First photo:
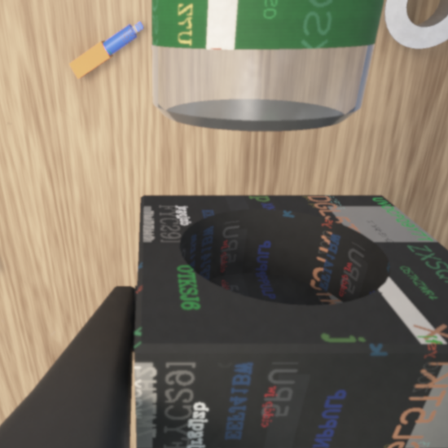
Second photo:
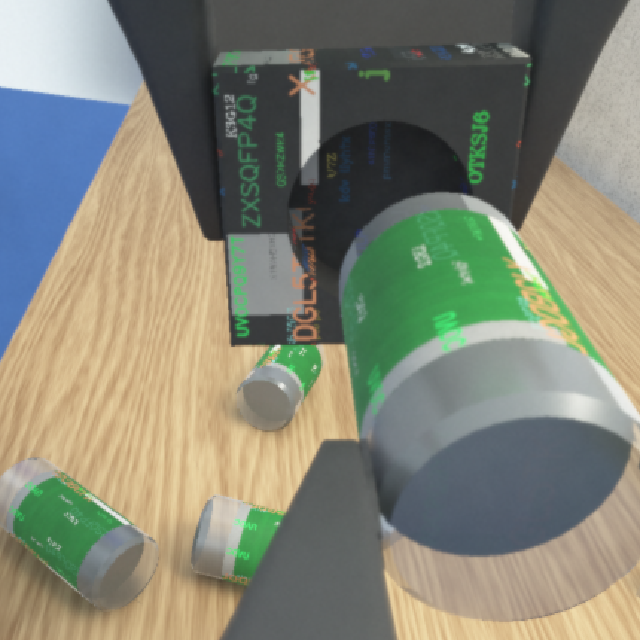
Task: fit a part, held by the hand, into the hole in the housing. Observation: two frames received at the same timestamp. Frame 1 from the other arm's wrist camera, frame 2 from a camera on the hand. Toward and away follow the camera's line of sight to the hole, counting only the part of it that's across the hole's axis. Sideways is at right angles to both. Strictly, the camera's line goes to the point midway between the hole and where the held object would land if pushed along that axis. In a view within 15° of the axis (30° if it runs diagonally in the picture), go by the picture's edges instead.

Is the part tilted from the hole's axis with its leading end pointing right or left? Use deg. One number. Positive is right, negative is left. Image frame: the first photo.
1
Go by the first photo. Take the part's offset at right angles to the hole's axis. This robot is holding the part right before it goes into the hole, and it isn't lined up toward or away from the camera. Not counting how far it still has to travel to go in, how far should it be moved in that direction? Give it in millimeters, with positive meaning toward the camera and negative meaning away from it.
+2 mm
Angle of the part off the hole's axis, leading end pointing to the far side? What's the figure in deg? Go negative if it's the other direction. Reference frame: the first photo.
-1
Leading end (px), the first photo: (251, 112)
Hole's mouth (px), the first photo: (280, 248)
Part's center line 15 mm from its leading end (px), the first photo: (261, 17)
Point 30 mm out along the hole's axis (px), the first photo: (307, 89)
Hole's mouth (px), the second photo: (379, 218)
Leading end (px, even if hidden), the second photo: (430, 281)
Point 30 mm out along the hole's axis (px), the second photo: (393, 268)
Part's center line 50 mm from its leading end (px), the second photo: (481, 418)
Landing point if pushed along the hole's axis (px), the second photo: (415, 238)
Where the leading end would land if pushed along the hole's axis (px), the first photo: (237, 238)
